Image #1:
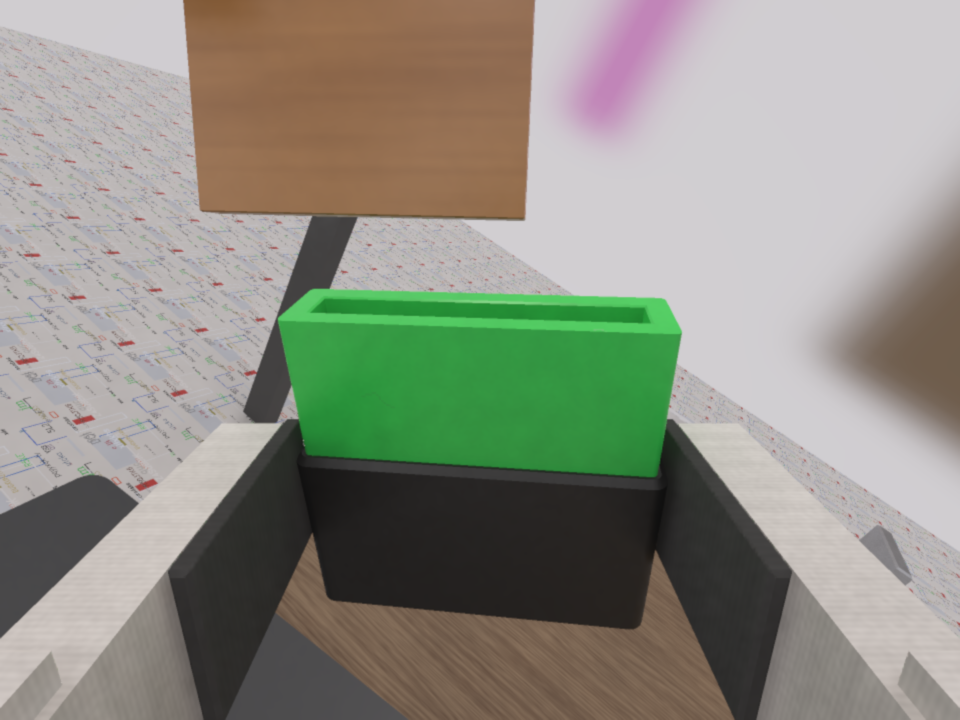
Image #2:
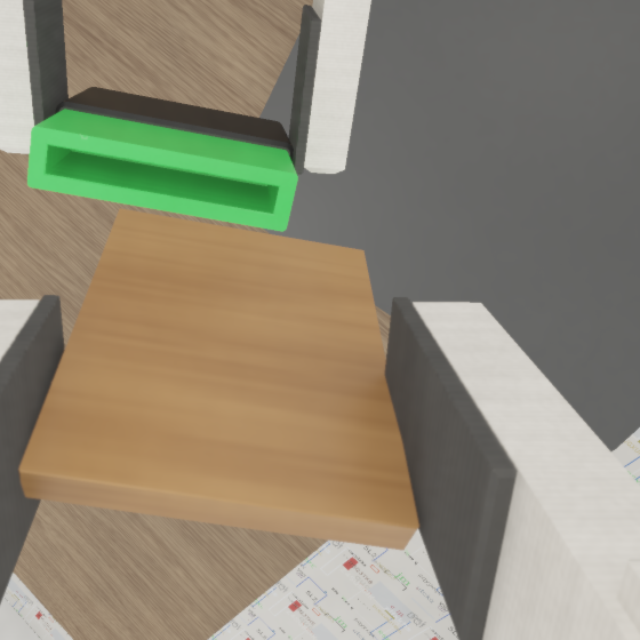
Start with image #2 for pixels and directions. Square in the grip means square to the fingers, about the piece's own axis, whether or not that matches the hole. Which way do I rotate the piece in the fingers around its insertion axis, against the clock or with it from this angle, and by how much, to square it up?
Against the clock, 8.9°

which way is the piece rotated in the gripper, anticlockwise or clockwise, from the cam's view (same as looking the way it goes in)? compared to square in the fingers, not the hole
clockwise

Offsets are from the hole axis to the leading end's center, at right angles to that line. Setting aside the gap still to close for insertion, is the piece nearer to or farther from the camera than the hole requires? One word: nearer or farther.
farther

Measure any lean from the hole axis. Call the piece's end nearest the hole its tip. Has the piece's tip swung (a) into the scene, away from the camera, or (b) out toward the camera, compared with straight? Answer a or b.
b

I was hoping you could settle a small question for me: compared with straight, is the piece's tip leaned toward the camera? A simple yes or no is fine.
Yes

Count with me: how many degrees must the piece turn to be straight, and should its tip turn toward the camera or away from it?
15.7 degrees, away from the camera.

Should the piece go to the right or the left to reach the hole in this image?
The left
